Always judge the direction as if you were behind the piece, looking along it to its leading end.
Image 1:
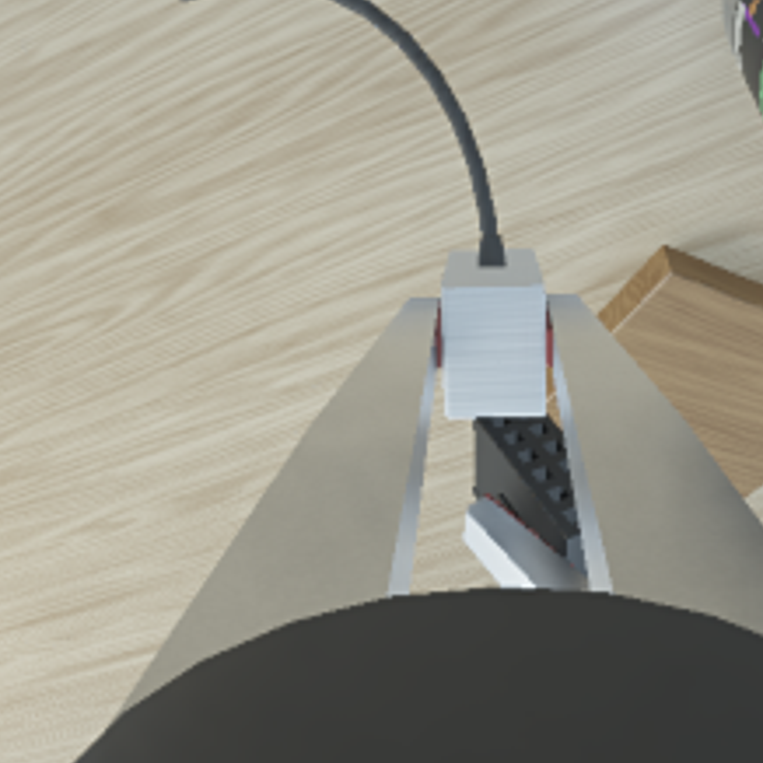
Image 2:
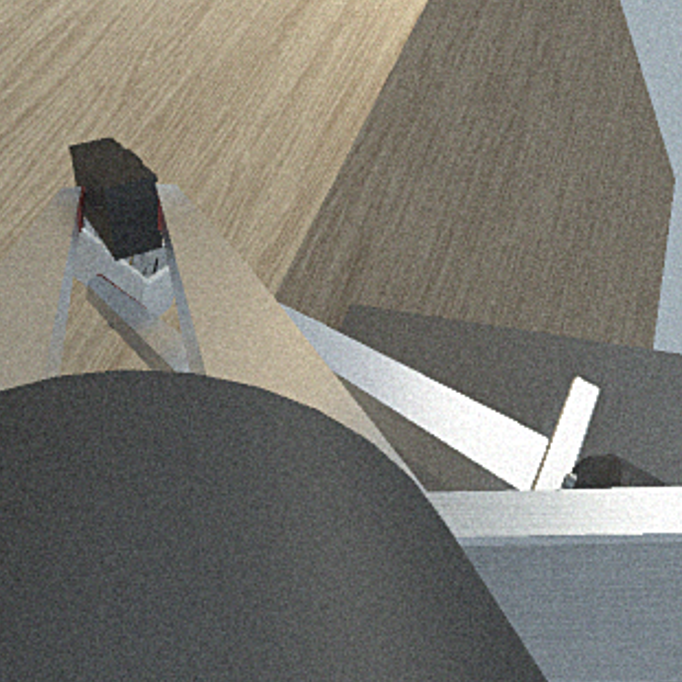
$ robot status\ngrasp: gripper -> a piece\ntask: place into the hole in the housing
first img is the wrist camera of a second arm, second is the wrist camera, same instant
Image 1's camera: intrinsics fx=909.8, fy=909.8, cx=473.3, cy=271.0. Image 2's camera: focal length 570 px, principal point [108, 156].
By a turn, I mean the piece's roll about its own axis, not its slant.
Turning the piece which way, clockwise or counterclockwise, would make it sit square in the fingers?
clockwise
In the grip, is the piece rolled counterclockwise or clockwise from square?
counterclockwise
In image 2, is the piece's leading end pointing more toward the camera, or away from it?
away
